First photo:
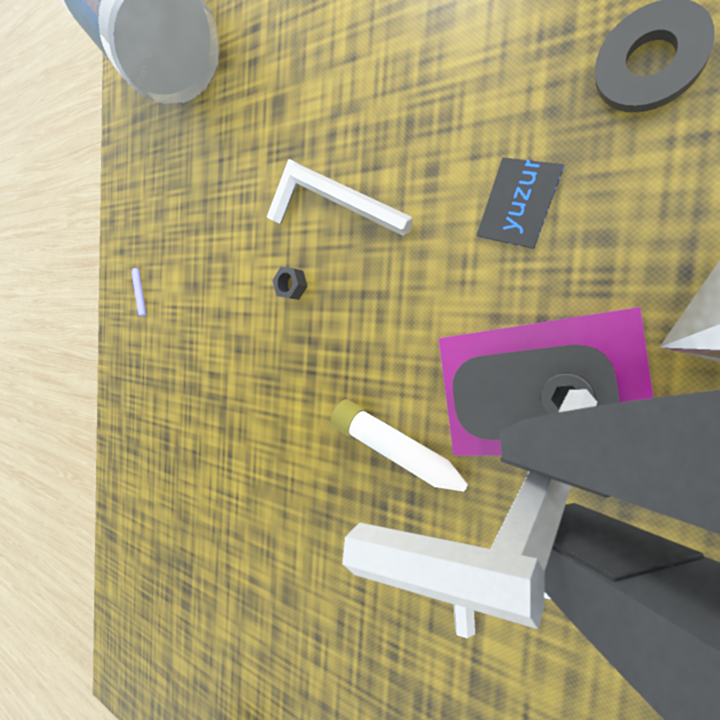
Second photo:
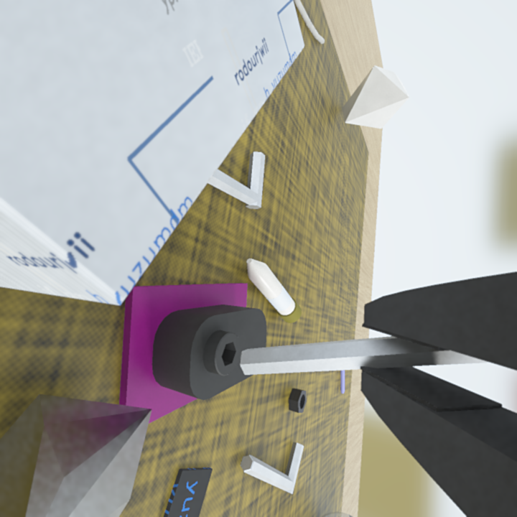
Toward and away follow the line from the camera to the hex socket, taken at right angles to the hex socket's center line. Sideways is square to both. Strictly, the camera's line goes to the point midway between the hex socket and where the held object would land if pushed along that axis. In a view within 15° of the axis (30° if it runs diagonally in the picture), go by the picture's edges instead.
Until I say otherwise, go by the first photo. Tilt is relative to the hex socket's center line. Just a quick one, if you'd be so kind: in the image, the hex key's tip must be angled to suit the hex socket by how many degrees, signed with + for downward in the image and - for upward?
+14°
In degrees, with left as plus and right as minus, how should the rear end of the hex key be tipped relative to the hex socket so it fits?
-4°
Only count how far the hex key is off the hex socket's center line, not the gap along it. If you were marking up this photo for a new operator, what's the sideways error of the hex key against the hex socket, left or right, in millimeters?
Right, 5 mm
